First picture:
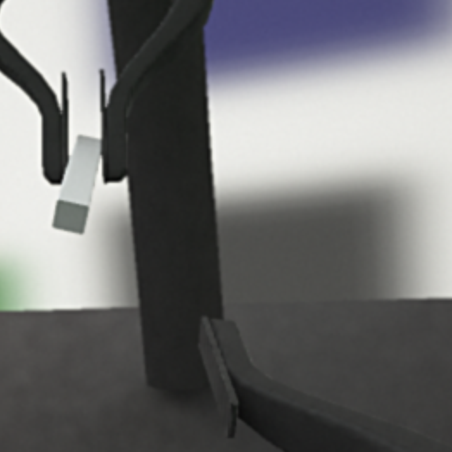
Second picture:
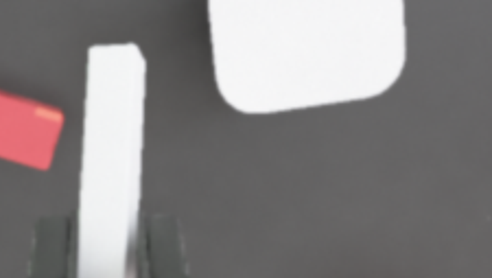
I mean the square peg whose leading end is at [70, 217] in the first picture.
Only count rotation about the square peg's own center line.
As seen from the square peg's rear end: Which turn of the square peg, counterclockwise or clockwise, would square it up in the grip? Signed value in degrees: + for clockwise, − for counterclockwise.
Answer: 15
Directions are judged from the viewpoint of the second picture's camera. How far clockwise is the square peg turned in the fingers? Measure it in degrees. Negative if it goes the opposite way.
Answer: -15
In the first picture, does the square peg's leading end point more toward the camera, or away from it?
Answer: Toward
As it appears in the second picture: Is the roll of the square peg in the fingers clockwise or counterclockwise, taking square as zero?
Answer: Counterclockwise
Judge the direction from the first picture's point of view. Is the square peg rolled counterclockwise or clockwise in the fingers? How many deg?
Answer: Clockwise, 15 degrees
